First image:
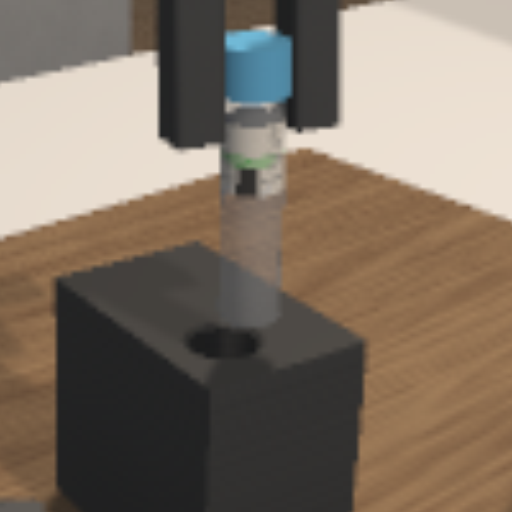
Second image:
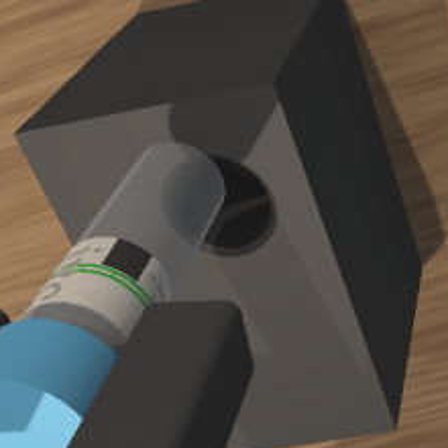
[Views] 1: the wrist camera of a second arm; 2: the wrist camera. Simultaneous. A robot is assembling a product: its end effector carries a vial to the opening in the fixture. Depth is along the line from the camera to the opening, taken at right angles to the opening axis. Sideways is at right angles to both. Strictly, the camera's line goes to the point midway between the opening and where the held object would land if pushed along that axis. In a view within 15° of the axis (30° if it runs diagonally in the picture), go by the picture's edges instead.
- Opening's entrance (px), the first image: (223, 340)
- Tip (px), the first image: (248, 316)
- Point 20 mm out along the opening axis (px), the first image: (225, 242)
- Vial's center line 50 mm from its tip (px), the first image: (252, 49)
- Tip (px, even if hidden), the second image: (182, 180)
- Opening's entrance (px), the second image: (220, 207)
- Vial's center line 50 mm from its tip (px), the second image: (24, 431)
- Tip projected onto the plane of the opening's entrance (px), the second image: (199, 153)
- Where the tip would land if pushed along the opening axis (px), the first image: (247, 356)

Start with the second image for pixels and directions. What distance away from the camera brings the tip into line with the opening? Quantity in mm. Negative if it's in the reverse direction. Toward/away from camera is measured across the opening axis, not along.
6

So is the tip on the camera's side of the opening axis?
Yes

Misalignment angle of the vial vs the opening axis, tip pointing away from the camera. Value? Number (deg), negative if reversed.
0
